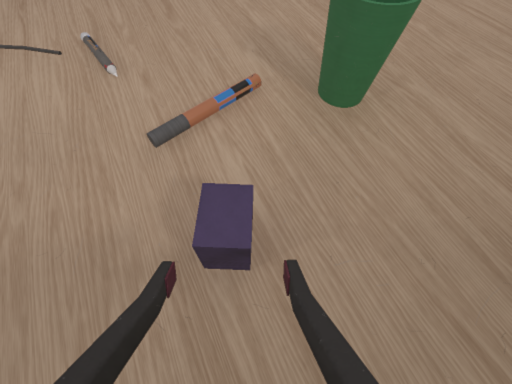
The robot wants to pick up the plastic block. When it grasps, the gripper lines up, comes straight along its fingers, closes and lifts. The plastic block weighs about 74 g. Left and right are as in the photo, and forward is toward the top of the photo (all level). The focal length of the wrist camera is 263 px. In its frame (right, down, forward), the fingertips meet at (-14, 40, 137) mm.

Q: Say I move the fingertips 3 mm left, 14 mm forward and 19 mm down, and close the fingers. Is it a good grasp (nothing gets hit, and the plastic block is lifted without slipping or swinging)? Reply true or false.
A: false
